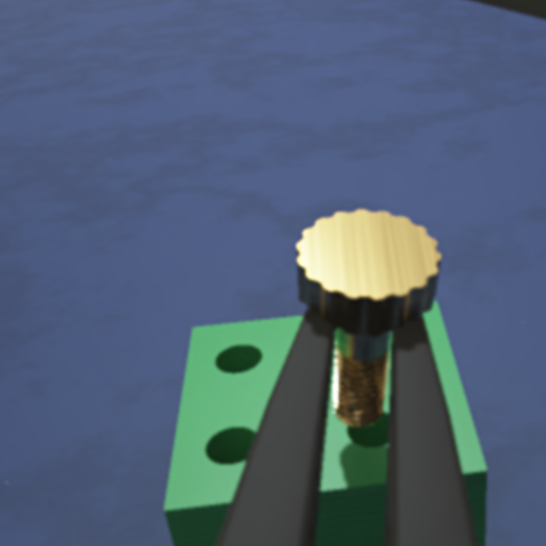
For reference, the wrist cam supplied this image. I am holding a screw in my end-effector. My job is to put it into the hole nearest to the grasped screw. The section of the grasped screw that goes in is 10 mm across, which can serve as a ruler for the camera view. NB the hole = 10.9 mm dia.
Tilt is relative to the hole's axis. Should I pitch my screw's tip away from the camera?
No.

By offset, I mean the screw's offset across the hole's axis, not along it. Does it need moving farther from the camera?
Yes.

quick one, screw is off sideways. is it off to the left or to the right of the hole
to the left

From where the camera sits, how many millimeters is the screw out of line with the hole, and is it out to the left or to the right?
3 mm, to the left

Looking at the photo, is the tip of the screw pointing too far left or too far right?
It's pointing too far left.

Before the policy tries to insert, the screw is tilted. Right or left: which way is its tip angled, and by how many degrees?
Left, 6 degrees

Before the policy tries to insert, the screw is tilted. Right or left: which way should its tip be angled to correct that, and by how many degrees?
Right, 6 degrees
